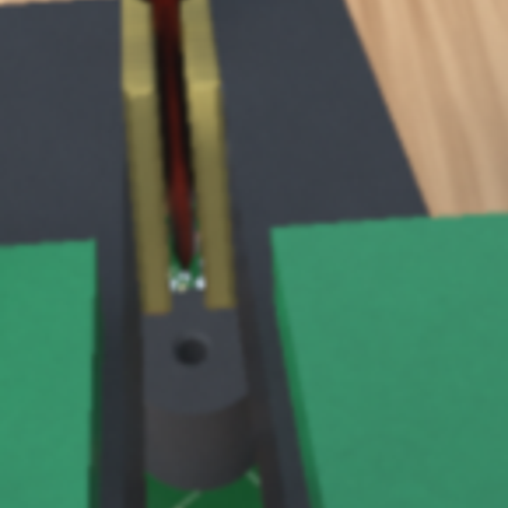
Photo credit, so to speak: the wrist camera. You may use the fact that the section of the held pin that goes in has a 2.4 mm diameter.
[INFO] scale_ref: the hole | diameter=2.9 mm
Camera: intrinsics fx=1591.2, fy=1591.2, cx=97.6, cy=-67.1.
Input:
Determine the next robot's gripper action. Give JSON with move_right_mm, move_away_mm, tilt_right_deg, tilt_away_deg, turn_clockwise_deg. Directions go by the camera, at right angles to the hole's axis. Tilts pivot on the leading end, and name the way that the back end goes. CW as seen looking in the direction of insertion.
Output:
{"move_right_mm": 0.0, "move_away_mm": 0.1, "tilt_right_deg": 0, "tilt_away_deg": 0, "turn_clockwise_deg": 0}
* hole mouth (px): [192, 348]
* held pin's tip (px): [185, 273]
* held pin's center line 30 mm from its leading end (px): [167, 31]
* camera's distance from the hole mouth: 15.3 cm
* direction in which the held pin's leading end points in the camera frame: [0.08, 0.75, 0.66]
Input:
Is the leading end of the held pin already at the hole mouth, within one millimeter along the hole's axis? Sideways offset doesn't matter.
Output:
no
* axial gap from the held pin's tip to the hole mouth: 1.16 cm
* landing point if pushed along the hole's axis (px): [191, 349]
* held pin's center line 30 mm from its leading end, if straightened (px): [167, 31]
